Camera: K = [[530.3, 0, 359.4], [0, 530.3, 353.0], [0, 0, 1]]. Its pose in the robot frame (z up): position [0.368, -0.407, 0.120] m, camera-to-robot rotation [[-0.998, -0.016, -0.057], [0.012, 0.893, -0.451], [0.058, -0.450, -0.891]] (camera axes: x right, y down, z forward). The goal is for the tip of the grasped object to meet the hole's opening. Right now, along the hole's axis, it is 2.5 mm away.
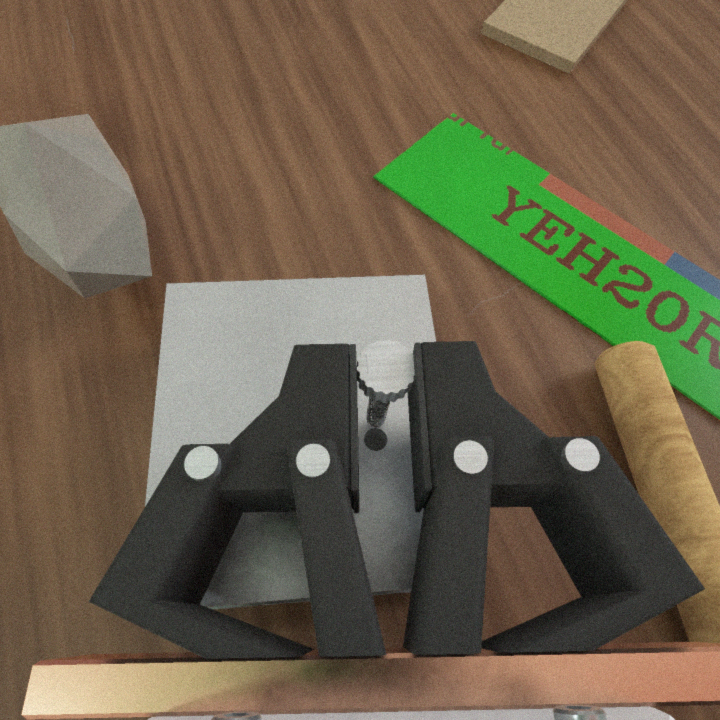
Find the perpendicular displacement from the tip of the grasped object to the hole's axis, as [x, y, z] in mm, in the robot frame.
[-0.2, 3.6, 0.0]

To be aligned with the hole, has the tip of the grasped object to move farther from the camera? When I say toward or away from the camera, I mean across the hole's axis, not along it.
no

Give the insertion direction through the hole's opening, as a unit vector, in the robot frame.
[0.00, 0.00, -1.00]

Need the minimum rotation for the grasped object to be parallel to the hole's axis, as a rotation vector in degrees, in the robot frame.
[0, 0, 0]

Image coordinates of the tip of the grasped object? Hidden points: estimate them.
(375, 418)

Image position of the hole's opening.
(375, 439)

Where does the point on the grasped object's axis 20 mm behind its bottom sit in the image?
(384, 376)

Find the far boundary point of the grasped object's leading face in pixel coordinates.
(377, 409)

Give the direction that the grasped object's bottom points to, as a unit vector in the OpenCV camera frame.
[-0.05, 0.45, 0.89]

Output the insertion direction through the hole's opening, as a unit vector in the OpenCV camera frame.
[-0.06, 0.45, 0.89]

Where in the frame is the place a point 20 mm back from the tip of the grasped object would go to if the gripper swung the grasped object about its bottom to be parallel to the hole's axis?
(385, 377)

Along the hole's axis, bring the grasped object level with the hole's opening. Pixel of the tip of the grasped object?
(374, 422)
